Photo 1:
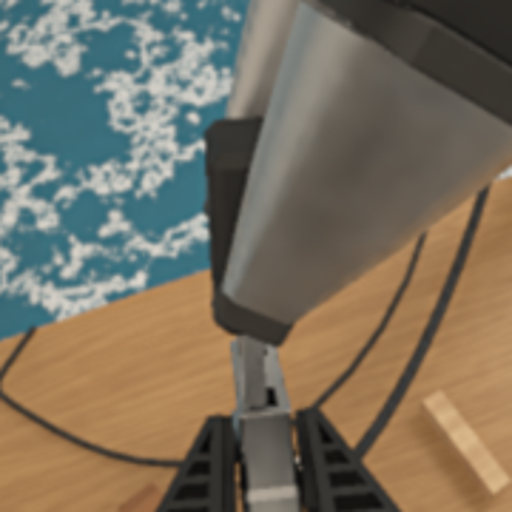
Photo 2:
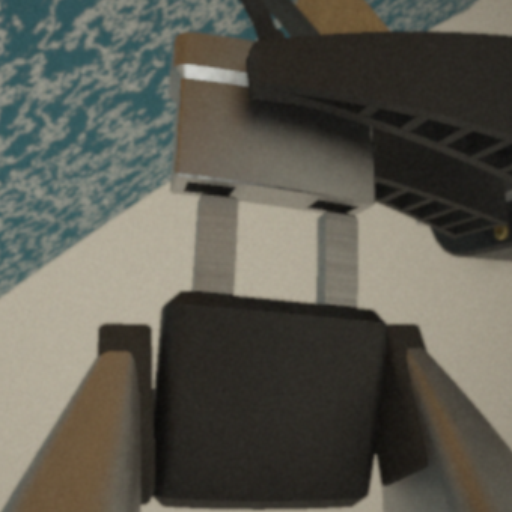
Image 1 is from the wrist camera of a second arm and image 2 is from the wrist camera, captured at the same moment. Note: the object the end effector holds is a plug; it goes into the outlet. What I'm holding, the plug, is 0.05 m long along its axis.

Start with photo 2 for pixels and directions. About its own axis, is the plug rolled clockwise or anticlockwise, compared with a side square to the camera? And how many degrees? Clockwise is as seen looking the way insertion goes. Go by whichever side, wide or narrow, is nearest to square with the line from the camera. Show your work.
Across its tip, its midline runs from [199, 195] to [352, 217]
Square to the camera, that would run from [199, 204] to [360, 210]
So it's rolled about 18° clockwise
Final answer: 18° clockwise
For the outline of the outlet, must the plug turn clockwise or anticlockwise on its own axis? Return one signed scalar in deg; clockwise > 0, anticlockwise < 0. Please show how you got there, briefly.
Across its tip, its midline runs from [199, 195] to [352, 217]
Matched to the outlet, that would run from [199, 195] to [352, 217]
So it's rolled about 0°
Final answer: 0
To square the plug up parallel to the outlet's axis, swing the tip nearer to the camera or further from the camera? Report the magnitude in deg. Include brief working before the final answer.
If it were straight, the plug would be seen about 73° from end-on
It's seen about 71° from end-on
Its back end leans 73 - 71 = 2° nearer to the camera, so its tip points further from the camera
Final answer: 2° nearer
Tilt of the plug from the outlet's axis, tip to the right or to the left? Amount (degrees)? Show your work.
Tip at [280, 206]
30 mm back along its center line: [271, 384]
If it were straight, that would be at [268, 383]
The difference has a component of 2.7 px to the right
At about 6.0 px/mm, that's 2.7 / 6.0 = 0.4 mm
Its back end leans asin(0.4 / 30) = 1° that way, so its tip points to the left
Final answer: 1° left
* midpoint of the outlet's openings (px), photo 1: [257, 371]
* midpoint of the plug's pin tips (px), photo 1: [250, 373]
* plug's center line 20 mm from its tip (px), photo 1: [246, 283]
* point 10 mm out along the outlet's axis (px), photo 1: [254, 328]
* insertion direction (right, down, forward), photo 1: [0.06, 0.89, 0.46]
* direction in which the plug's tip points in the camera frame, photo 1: [0.01, 0.89, 0.46]
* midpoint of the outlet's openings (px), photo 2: [273, 197]
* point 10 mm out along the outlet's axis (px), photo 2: [270, 256]
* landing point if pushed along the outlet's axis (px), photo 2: [280, 202]
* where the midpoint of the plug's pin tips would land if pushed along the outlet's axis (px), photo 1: [250, 376]
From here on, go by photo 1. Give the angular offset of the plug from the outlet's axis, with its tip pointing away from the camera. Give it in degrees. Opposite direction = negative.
0
